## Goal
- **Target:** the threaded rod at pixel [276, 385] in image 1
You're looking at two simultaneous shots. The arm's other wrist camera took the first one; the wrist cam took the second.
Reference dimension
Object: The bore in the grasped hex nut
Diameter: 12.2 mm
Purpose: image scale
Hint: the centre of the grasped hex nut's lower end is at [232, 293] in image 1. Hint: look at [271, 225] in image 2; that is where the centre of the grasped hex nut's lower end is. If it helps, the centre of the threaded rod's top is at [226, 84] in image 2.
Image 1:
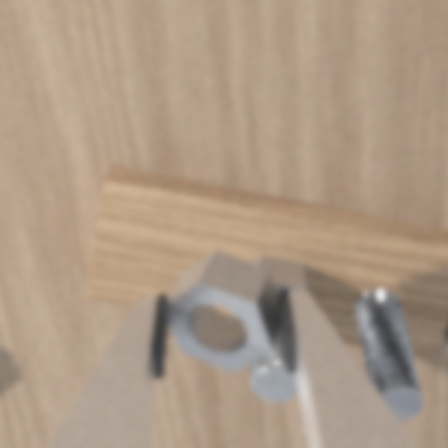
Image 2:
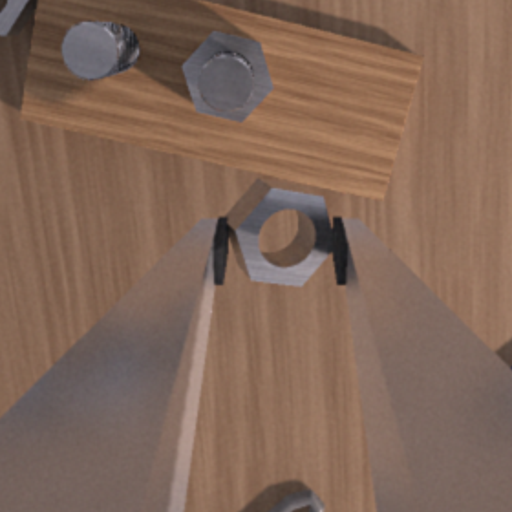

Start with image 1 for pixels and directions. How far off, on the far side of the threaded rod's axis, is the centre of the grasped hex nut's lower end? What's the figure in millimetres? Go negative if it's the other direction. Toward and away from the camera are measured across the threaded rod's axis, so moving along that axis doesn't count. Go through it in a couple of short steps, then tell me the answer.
Leading end at [232, 293], threaded rod at [276, 385]
Gap along the axis ≈ 3.0 mm
Pushed straight on, it lands at [232, 283]
Its miss has a component of 101.8 px nearer to the camera
Scale that way ≈ 3.44 px/mm
Offset = 101.8 / 3.44 = 29.6 mm
Final answer: -29.6
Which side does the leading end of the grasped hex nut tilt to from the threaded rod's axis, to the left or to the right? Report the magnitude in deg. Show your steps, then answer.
Leading end at [232, 293]
10 mm back along its center line: [217, 328]
If it were straight, that would be at [231, 330]
The difference has a component of 14.2 px to the left
At about 5.31 px/mm, that's 14.2 / 5.31 = 2.7 mm
Its back end leans asin(2.7 / 10) = 16° that way, so its leading end points to the right
Final answer: 16° right
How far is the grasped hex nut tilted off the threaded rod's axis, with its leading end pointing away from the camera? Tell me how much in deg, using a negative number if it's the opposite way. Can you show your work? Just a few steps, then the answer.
Leading end at [232, 293]
10 mm back along its center line: [217, 328]
If it were straight, that would be at [231, 330]
The difference has a component of 0.3 px nearer to the camera
At about 3.9 px/mm, that's 0.3 / 3.9 = 0.1 mm
Its back end leans asin(0.1 / 10) = 1° that way, so its leading end points further from the camera
Final answer: 1
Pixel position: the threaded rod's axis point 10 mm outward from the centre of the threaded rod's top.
[277, 423]
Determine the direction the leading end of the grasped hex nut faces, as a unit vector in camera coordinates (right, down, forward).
[0.28, -0.47, 0.84]
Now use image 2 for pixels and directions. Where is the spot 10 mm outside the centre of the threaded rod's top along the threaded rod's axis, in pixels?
[225, 87]
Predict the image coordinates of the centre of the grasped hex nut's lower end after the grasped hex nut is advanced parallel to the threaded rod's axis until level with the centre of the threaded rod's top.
[271, 222]
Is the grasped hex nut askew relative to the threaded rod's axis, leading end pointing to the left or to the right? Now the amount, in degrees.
16° left
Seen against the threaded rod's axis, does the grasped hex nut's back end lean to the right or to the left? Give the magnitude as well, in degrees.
16° right
